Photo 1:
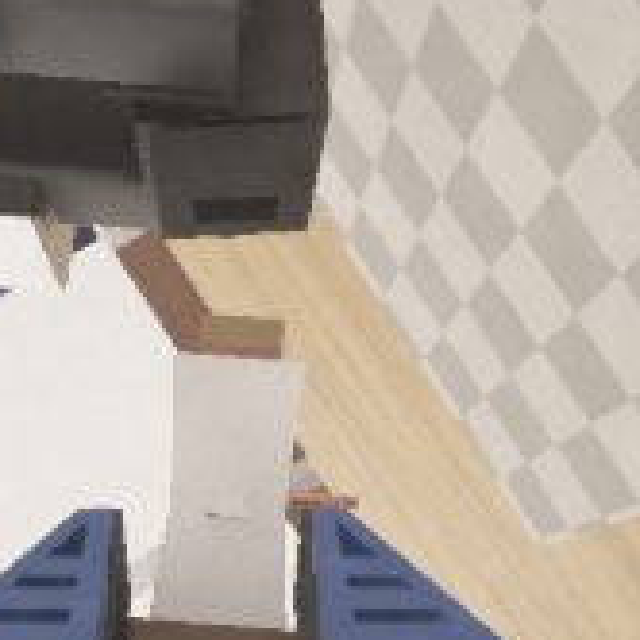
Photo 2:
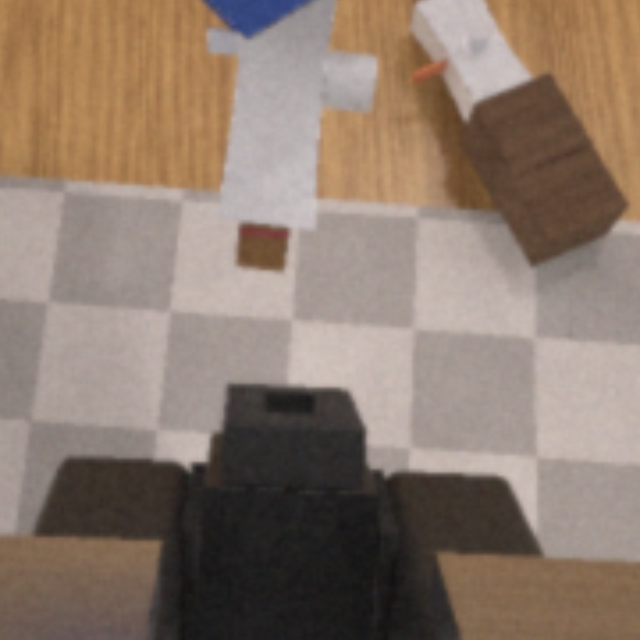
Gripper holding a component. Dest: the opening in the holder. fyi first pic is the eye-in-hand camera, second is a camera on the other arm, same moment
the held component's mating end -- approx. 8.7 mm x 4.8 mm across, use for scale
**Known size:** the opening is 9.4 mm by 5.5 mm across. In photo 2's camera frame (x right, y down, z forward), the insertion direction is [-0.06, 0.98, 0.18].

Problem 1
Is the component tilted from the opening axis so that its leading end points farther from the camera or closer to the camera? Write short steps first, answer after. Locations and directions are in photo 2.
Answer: If it were straight, the component would be seen about 85° from end-on
It's seen about 76° from end-on
Its back end leans 85 - 76 = 9° closer to the camera, so its leading end points farther from the camera
Final answer: farther
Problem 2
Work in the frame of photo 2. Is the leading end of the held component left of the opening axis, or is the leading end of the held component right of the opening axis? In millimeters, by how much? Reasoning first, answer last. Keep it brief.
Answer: Leading end at (260, 259), opening at (291, 403)
Gap along the axis ≈ 14.7 mm
Pushed straight in, it lands at (253, 401)
Its miss has a component of 38.8 px left
Scale that way ≈ 9.66 px/mm
Offset = 38.8 / 9.66 = 4.0 mm
Final answer: 4.0 mm left
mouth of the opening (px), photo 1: (234, 210)
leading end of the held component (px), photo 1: (243, 322)
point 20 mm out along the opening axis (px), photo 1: (245, 382)
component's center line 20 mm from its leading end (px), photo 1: (227, 507)
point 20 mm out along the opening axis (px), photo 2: (303, 208)
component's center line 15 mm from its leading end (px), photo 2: (277, 108)
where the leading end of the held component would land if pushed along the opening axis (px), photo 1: (235, 192)
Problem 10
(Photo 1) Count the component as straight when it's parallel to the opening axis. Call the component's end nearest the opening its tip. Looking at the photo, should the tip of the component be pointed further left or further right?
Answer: It should be pointed further left.
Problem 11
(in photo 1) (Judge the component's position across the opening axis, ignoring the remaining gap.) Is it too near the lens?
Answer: Yes
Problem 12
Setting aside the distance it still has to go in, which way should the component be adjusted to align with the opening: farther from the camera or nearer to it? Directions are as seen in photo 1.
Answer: Farther
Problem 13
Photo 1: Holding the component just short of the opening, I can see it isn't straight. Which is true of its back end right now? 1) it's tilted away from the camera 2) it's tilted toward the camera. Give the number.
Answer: 1
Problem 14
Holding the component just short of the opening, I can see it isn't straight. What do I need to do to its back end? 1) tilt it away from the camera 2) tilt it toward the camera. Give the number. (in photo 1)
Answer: 2
